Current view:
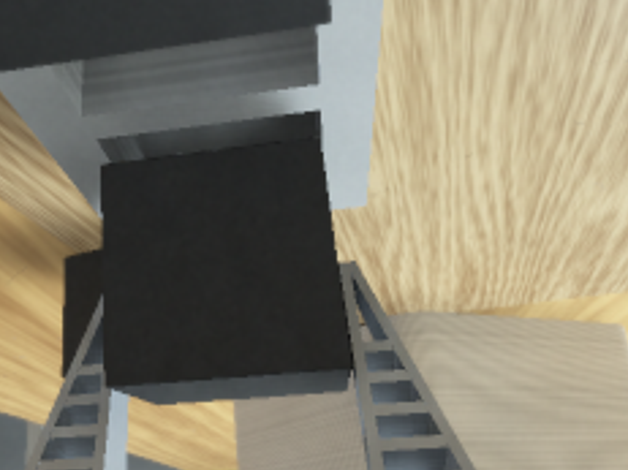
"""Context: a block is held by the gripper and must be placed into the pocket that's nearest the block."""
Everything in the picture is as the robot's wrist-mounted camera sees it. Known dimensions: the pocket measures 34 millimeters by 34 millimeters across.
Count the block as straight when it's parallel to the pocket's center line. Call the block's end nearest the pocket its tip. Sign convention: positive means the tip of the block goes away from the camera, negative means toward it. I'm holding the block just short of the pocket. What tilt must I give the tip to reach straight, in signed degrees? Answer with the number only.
3.5

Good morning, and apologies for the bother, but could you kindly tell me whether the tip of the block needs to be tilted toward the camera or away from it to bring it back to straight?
Away
